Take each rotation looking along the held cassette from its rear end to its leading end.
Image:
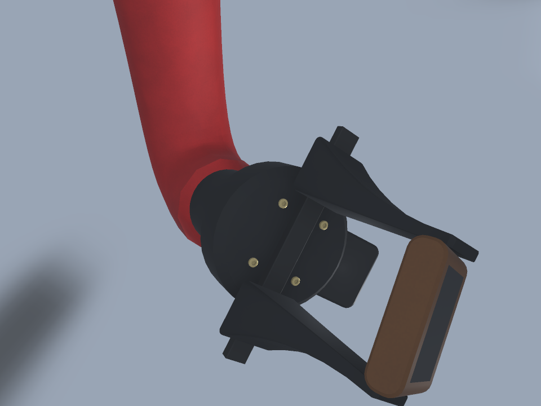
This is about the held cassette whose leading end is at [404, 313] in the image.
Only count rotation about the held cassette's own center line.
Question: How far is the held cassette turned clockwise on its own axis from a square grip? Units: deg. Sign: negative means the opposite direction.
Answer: 8
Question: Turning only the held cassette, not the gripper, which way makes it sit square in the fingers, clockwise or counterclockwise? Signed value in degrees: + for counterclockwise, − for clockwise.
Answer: 8
